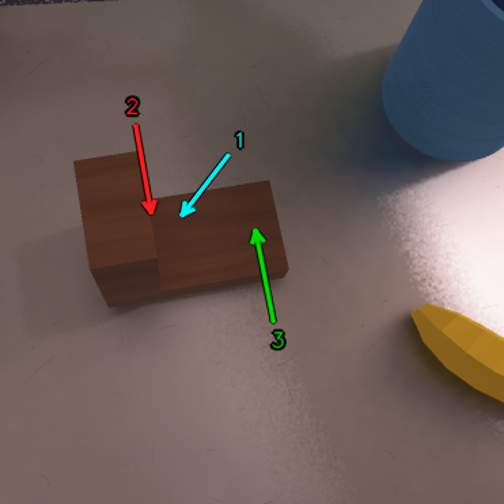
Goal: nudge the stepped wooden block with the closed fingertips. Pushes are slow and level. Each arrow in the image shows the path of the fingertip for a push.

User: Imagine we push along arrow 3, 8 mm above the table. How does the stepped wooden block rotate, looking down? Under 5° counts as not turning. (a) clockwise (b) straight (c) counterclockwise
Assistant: c
